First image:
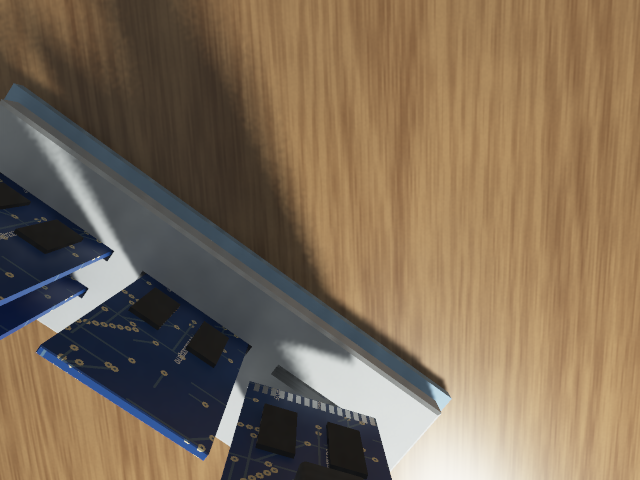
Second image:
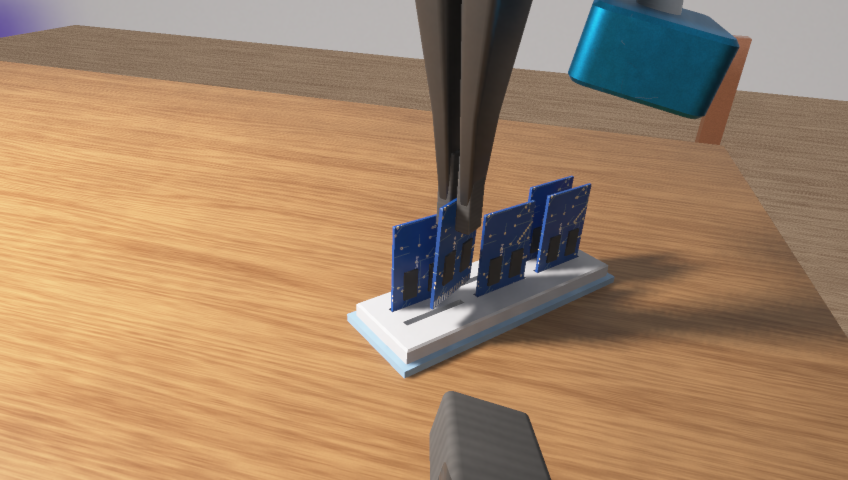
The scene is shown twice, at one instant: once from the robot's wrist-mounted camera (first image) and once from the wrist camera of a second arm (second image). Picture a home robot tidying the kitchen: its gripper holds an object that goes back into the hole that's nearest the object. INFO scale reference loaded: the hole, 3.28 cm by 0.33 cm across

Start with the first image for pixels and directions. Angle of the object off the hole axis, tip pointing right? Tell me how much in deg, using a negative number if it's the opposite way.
-1

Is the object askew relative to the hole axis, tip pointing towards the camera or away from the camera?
away

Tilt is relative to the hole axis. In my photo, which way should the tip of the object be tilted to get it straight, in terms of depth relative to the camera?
Toward the camera

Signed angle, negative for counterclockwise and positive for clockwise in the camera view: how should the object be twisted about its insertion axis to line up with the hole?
19°

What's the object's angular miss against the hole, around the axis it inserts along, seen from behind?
19 degrees counterclockwise

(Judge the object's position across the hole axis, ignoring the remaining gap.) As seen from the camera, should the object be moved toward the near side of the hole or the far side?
far

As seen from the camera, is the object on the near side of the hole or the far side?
near

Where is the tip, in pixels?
(312, 402)

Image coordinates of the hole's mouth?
(325, 404)

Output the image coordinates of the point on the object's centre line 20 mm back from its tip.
(312, 453)

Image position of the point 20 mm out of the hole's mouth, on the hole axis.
(327, 453)

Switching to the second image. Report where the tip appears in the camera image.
(450, 293)

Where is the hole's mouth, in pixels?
(434, 312)

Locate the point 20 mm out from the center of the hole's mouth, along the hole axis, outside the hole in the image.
(436, 274)

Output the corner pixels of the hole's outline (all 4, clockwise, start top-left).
(402, 321), (459, 299), (464, 302), (406, 325)

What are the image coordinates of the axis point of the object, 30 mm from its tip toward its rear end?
(457, 235)

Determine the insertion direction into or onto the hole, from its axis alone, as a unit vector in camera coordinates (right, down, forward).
[-0.05, 0.88, 0.48]

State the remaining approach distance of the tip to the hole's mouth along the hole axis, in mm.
10 mm

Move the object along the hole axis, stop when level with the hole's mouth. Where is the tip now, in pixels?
(449, 310)

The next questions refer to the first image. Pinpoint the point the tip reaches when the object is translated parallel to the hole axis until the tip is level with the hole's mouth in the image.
(312, 382)
